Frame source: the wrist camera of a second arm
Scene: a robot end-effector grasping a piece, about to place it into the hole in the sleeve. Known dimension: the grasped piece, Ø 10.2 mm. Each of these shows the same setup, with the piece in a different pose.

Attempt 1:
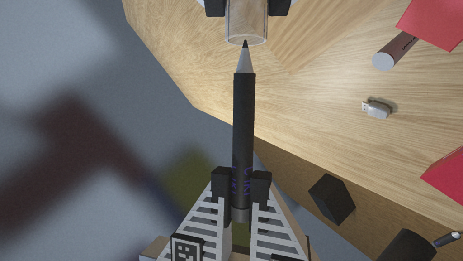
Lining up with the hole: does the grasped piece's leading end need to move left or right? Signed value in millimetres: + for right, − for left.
0.2

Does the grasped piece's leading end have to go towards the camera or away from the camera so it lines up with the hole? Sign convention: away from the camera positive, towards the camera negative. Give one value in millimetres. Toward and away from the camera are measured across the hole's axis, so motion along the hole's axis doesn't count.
4.0

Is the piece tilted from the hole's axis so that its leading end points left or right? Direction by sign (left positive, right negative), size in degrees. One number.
0
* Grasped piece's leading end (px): [245, 39]
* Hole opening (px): [245, 41]
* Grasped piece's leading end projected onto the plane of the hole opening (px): [245, 38]

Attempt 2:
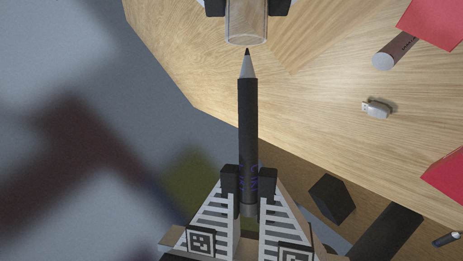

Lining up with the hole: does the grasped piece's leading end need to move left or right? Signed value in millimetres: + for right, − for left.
-0.7

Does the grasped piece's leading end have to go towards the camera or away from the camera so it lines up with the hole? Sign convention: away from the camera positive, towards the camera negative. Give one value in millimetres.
-4.5

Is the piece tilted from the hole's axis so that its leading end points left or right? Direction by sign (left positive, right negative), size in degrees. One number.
2
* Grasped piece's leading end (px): [247, 47]
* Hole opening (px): [245, 41]
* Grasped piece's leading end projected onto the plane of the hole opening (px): [247, 43]

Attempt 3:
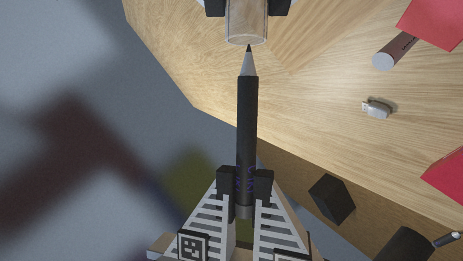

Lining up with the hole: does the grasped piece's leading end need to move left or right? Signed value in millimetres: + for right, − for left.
-1.4

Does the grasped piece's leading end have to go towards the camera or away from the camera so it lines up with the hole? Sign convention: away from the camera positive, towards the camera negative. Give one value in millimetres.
-0.8

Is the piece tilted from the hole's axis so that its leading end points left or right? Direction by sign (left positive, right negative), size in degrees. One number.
0
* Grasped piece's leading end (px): [248, 44]
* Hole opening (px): [245, 41]
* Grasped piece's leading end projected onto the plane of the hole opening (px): [249, 41]

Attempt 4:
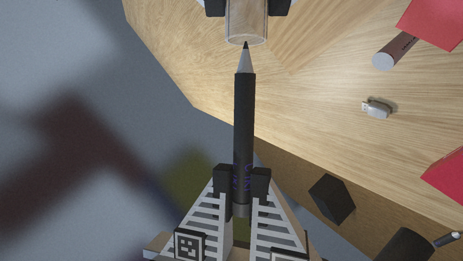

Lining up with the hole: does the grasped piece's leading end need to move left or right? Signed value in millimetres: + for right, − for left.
0.0

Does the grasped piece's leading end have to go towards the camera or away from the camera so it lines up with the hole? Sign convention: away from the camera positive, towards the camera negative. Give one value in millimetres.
0.0

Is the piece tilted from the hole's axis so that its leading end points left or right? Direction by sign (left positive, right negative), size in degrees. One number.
0
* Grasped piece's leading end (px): [245, 41]
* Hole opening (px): [245, 41]
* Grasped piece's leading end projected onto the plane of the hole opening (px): [245, 41]

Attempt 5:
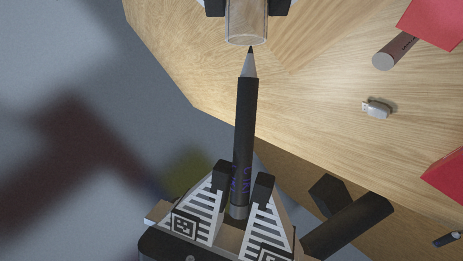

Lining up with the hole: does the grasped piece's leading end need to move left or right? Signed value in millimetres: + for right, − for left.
-2.4

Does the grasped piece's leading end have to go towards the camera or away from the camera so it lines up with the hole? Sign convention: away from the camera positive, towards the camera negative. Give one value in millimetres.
-0.4

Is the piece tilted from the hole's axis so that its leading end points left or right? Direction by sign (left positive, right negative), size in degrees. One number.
-3
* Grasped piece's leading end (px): [250, 45]
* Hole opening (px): [245, 41]
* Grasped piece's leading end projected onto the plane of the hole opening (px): [251, 41]

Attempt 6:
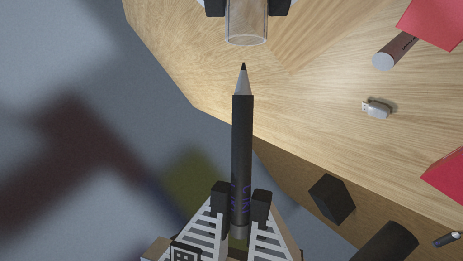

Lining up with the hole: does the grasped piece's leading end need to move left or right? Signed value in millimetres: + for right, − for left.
0.8

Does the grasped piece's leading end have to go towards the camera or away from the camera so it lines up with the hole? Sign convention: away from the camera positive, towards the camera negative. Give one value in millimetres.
3.1

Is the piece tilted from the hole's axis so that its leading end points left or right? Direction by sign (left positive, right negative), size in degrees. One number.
0
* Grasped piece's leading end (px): [243, 62]
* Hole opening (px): [245, 41]
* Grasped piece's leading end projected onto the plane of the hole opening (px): [244, 39]

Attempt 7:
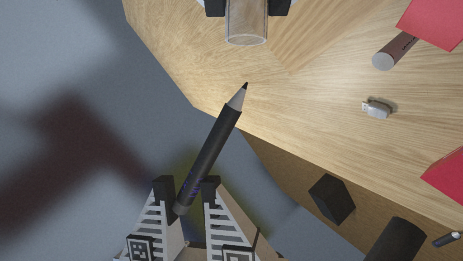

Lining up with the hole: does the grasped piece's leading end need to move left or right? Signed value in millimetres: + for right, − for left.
-1.2

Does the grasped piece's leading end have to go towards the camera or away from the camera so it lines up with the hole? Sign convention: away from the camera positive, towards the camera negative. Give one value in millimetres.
-6.4

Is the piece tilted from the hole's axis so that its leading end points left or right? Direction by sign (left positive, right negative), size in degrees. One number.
-27
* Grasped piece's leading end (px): [247, 82]
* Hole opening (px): [245, 41]
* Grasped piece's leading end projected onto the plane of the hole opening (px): [248, 44]

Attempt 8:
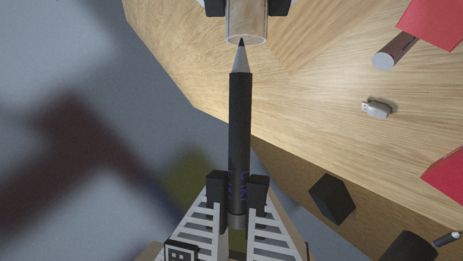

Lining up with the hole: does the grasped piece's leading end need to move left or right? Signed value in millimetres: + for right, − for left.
1.9

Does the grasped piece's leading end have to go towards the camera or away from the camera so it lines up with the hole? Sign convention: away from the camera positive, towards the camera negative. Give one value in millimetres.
8.5

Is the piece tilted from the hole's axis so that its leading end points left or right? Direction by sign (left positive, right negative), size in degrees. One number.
0
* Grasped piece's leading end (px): [241, 38]
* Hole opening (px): [245, 41]
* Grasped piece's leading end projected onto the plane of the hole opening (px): [241, 35]
